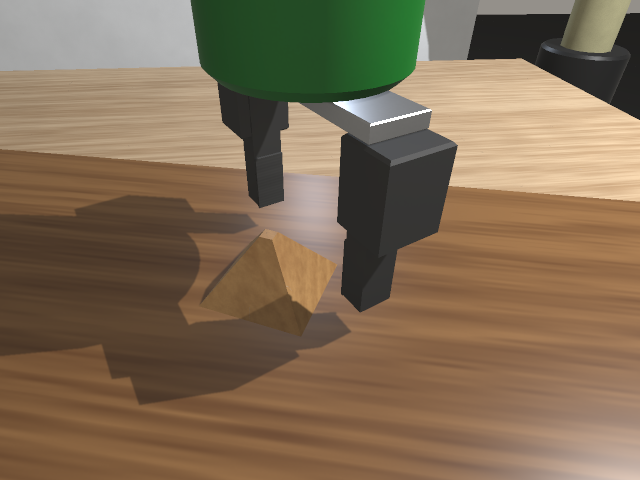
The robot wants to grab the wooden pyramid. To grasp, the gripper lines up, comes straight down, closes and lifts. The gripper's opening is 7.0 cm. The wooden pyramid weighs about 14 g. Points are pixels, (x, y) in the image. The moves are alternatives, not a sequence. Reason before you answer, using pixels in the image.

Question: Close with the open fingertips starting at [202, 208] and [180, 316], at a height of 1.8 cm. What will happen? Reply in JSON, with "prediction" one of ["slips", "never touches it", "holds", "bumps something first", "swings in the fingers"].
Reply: Way in: clear.
Between the pads: nothing. They close 1.2 cm to the side of it.
Answer: {"prediction": "never touches it"}

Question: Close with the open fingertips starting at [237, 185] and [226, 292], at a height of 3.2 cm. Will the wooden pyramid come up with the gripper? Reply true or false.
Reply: Way in: clear.
Between the pads: nothing. They close 0.8 cm short of it.
Answer: false
